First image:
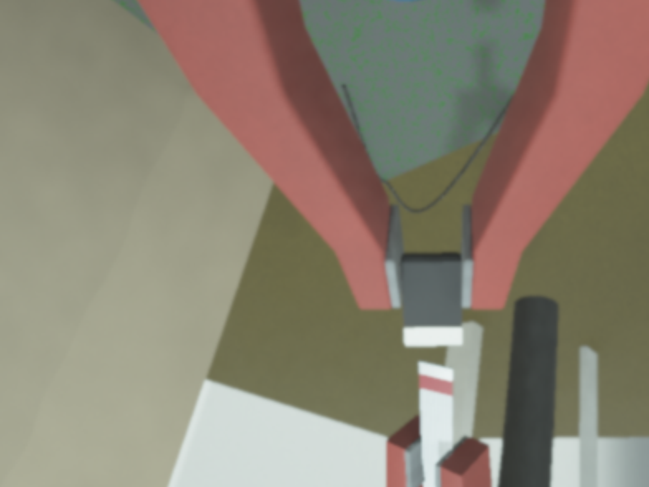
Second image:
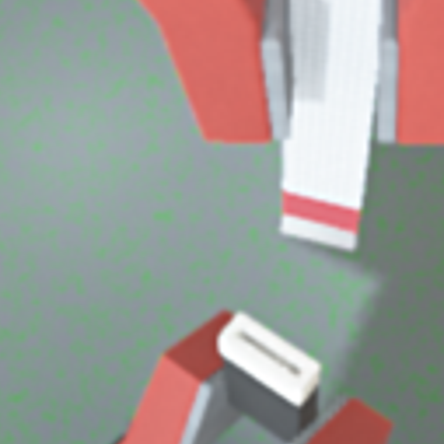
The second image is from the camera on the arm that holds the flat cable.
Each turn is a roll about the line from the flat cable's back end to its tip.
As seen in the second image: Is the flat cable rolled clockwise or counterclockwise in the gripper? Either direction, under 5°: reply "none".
clockwise
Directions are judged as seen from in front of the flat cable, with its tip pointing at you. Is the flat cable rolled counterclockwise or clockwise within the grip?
counterclockwise
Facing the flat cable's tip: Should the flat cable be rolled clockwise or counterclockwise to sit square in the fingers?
clockwise
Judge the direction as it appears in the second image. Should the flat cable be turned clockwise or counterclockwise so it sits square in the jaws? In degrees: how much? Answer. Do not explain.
counterclockwise, 14°
